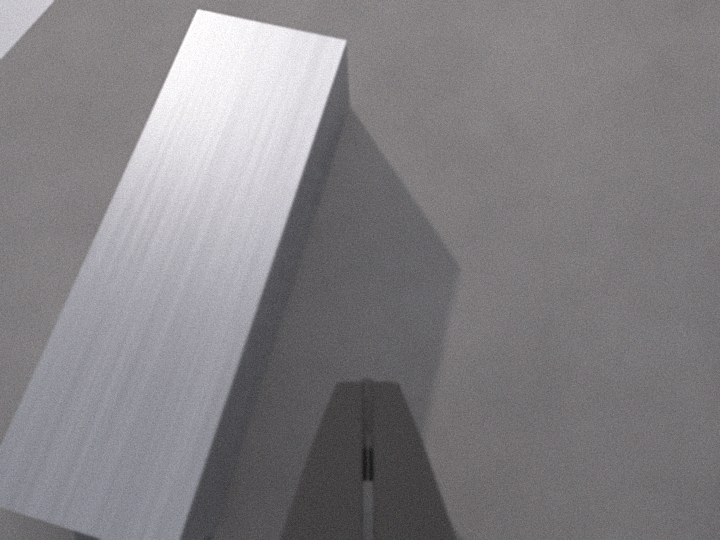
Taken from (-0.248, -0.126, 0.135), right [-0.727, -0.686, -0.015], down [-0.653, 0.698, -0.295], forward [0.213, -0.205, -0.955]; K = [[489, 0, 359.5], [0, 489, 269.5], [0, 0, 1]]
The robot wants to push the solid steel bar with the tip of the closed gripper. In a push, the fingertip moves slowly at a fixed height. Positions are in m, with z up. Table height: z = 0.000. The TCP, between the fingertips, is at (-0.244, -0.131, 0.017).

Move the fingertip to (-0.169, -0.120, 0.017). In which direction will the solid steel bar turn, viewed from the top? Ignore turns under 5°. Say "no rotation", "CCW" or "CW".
CW

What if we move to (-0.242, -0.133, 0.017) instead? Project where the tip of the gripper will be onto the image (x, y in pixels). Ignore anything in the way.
(369, 381)

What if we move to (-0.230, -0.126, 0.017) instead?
(313, 369)
